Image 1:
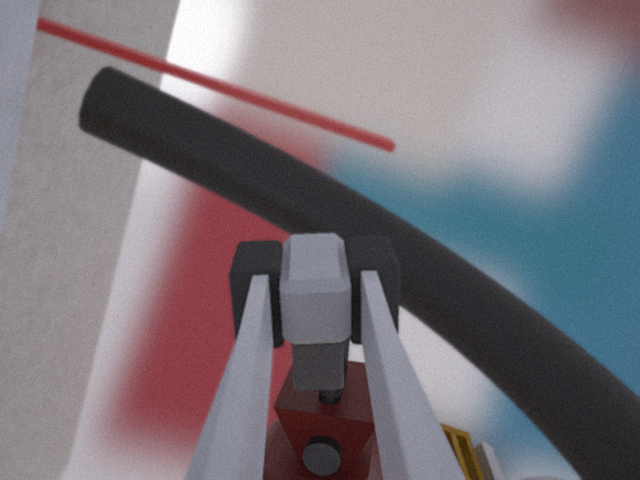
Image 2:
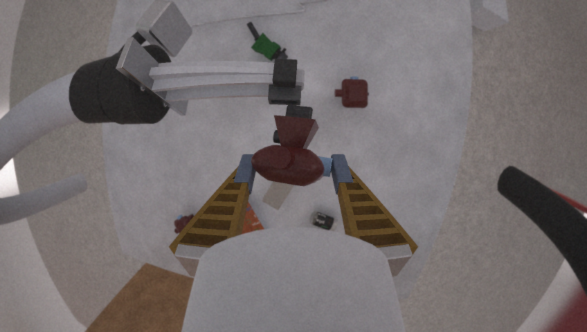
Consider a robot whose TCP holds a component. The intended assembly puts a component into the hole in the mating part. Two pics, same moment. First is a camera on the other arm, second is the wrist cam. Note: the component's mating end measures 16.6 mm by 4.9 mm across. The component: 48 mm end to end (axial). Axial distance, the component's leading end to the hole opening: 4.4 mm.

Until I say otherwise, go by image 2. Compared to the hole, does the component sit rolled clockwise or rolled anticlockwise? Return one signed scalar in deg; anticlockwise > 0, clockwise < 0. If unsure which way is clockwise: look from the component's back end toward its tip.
11.3

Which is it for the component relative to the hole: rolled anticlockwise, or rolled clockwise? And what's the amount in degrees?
anticlockwise, 11.3 degrees

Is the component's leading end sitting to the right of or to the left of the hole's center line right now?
right

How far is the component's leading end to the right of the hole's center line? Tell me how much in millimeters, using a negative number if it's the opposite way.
10.2

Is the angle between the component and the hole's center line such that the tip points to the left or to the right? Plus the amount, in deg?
right, 5.5 degrees

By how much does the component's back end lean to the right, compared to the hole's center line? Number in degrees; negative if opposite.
-5.5

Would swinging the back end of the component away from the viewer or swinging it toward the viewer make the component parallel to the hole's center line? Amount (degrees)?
toward, 5.8 degrees

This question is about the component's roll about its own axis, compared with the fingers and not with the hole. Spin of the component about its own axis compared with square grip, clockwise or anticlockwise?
anticlockwise

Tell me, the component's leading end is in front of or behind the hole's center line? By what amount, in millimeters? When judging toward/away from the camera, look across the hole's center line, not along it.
in front, 4.6 mm
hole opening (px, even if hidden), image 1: (317, 358)
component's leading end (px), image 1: (336, 347)
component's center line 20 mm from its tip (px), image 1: (330, 422)
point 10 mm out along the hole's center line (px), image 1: (319, 397)
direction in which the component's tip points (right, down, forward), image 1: [0.07, -0.95, -0.30]
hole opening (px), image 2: (284, 102)
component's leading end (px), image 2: (300, 107)
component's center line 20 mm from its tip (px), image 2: (295, 137)
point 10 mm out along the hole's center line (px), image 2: (283, 116)
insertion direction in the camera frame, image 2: [0.05, -0.99, 0.11]
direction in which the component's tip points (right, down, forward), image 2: [0.15, -0.99, 0.01]
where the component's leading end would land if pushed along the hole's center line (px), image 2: (300, 100)
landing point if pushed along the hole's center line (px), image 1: (336, 331)

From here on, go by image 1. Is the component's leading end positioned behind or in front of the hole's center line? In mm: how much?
behind, 10.4 mm

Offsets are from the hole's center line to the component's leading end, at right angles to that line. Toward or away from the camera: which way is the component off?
Away from the camera
